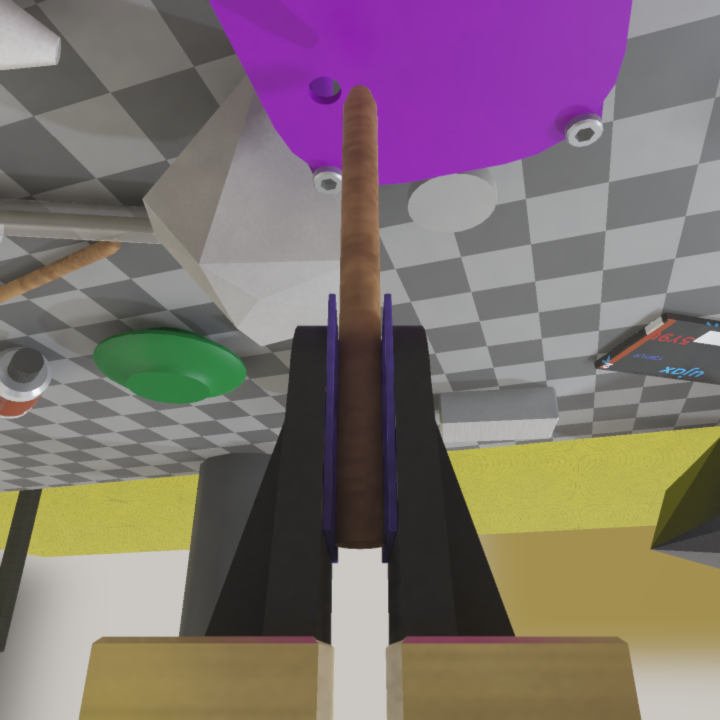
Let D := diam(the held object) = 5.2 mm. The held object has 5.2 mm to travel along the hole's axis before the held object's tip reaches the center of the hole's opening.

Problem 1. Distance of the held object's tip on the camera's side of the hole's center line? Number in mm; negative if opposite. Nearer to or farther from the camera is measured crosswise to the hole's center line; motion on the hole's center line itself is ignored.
4

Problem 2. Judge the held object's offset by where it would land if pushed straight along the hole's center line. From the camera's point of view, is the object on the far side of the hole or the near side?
The near side

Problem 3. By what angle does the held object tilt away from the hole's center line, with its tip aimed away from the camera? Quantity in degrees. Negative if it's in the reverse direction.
0

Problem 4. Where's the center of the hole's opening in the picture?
(324, 91)

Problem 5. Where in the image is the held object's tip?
(359, 94)

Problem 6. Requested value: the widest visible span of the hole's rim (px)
33

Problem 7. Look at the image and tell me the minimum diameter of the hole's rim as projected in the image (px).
28

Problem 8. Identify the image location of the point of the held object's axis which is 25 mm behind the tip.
(359, 222)

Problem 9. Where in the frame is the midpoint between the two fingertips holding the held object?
(359, 339)

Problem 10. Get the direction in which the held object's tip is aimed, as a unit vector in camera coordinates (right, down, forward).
[0.00, -0.90, 0.44]

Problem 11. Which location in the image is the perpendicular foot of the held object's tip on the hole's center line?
(323, 113)

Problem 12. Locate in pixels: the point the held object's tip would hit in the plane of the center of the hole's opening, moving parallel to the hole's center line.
(360, 71)

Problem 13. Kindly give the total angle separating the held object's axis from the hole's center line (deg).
0
